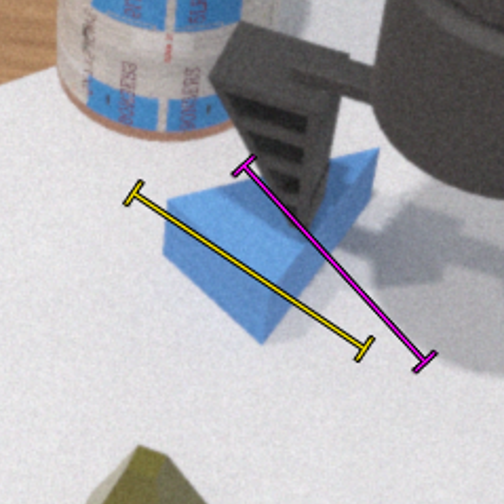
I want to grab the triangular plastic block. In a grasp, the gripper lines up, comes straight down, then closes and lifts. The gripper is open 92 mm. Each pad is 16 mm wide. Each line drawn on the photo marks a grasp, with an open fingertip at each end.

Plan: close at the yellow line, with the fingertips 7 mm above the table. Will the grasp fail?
No
